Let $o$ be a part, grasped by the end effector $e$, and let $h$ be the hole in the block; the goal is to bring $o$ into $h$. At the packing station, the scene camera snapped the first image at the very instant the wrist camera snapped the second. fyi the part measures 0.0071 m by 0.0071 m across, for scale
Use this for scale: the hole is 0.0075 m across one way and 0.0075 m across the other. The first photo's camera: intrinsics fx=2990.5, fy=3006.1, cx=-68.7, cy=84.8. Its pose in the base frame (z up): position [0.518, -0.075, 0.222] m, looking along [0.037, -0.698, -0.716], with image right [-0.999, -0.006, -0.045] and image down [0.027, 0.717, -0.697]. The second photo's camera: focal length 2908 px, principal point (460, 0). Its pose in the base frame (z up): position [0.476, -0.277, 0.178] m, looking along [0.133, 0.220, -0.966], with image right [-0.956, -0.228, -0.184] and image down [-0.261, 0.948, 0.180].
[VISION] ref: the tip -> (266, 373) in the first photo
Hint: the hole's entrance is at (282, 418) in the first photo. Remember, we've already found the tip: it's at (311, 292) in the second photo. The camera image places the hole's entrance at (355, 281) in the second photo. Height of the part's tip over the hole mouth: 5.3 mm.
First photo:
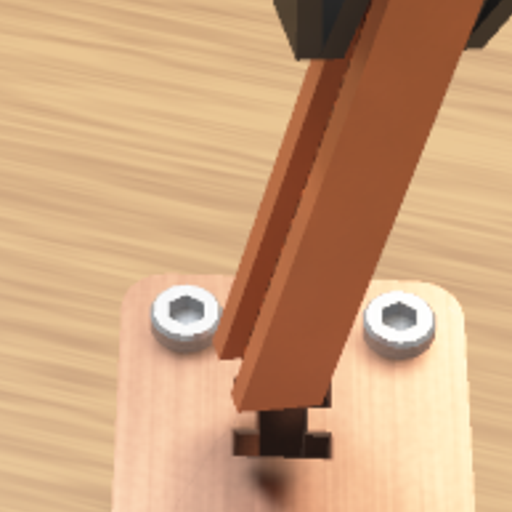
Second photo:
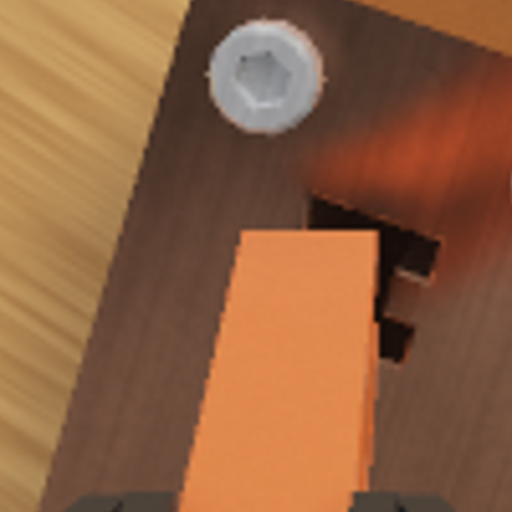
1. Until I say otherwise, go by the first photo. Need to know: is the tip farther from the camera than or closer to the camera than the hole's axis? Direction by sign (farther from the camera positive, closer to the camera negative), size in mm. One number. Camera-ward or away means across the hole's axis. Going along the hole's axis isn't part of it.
0.3
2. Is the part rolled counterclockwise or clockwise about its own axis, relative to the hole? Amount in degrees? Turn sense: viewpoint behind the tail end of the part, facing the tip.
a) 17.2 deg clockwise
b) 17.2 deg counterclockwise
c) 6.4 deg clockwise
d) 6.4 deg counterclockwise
b
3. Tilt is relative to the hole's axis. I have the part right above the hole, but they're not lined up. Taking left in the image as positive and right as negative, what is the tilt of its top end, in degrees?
-11.1°
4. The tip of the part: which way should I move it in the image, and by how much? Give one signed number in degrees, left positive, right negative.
-11.1°
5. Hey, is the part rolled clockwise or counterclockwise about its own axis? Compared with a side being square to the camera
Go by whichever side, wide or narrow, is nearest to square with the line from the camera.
Counterclockwise
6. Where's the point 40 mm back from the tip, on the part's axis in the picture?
(395, 27)
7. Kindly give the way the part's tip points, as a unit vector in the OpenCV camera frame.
[-0.15, 0.68, 0.72]
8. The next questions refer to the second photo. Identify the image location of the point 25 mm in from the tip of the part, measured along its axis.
(283, 480)
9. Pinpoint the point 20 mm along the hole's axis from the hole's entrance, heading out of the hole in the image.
(265, 393)
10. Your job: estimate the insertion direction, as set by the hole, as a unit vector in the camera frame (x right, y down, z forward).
[0.18, -0.18, 0.97]
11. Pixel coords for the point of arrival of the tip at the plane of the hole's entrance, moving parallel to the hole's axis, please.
(333, 266)
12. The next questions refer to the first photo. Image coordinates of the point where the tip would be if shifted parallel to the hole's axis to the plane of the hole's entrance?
(264, 413)
